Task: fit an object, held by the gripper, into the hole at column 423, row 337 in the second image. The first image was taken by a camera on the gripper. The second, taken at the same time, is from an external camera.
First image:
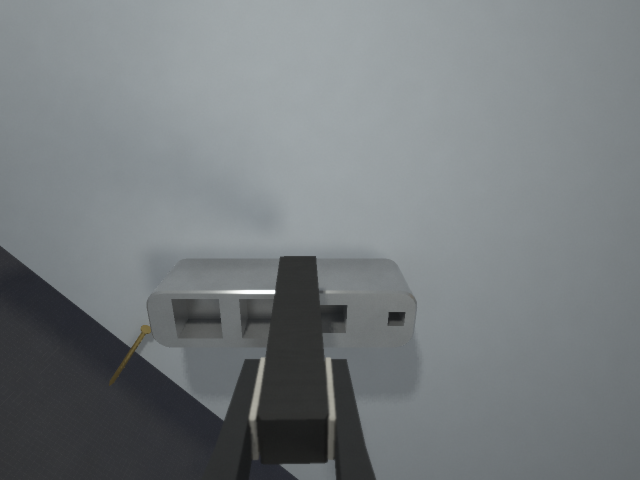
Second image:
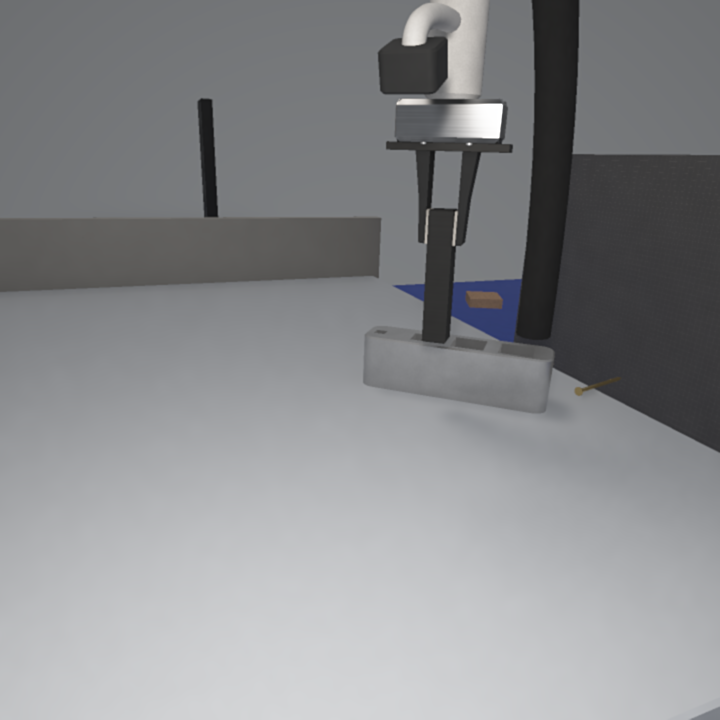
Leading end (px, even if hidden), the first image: (298, 271)
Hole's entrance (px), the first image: (330, 319)
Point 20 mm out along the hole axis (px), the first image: (331, 339)
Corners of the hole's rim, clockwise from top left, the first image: (313, 304), (347, 304), (346, 333), (313, 333)
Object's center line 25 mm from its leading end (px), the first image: (297, 294)
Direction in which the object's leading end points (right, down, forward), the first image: [-0.02, -0.36, 0.93]
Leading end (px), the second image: (435, 339)
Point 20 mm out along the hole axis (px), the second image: (425, 316)
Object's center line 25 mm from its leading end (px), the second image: (437, 311)
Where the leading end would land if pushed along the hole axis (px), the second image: (434, 353)
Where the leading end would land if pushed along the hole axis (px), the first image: (298, 262)
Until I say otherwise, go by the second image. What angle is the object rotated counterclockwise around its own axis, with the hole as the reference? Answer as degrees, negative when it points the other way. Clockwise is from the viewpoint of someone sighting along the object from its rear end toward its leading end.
0
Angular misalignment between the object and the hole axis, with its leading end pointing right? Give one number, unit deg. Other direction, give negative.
1
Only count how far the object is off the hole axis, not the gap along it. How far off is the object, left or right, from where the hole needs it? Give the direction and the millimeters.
10.7 mm right
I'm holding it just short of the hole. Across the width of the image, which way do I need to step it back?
To the left.
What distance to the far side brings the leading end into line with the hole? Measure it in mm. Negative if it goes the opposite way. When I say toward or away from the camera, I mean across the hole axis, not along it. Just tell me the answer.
42.9
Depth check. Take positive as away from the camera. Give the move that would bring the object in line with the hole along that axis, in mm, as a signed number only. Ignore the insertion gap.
+42.9
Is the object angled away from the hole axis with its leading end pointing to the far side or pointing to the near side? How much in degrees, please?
0°
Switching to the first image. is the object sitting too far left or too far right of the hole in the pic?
too far left
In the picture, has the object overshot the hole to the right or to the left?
It has overshot to the left.
